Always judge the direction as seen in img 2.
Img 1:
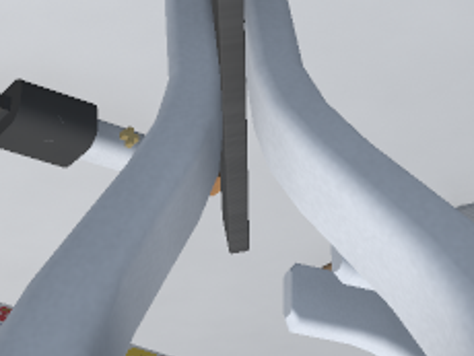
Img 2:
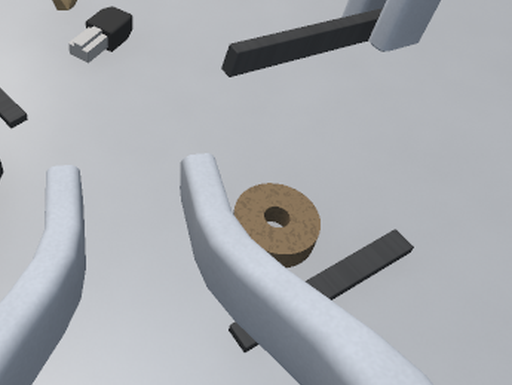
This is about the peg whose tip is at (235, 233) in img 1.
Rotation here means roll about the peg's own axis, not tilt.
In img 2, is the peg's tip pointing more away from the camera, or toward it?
toward
